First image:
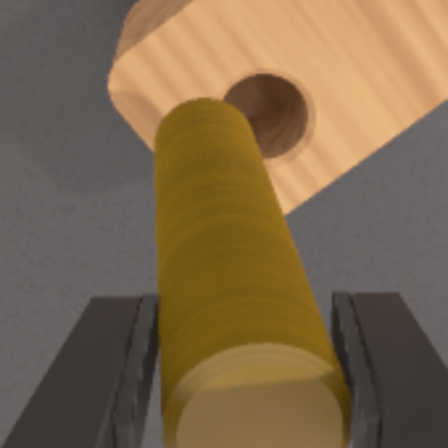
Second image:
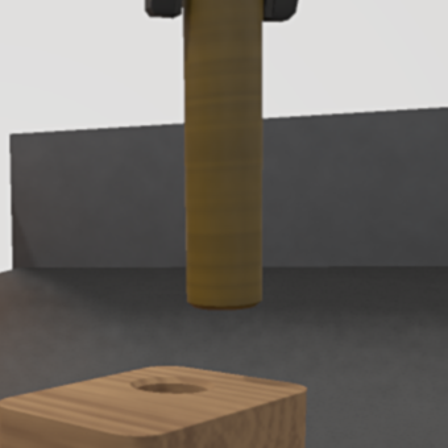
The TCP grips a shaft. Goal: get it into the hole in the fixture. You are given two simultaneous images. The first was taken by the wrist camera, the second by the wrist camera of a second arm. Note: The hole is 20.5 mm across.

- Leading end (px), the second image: (224, 305)
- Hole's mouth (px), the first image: (263, 119)
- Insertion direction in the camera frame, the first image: [-0.04, -0.34, 0.94]
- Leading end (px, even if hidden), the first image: (203, 144)
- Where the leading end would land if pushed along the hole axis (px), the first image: (202, 110)
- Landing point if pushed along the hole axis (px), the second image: (223, 384)
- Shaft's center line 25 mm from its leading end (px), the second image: (223, 215)
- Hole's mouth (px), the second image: (172, 384)

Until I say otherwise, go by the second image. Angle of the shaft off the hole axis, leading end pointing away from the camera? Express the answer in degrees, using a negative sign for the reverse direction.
3.3

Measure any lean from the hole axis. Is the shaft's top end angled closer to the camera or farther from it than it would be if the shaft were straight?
It's angled closer to the camera.
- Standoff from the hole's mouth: 23 mm
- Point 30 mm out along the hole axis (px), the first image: (275, 167)
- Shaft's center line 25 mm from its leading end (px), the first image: (211, 185)
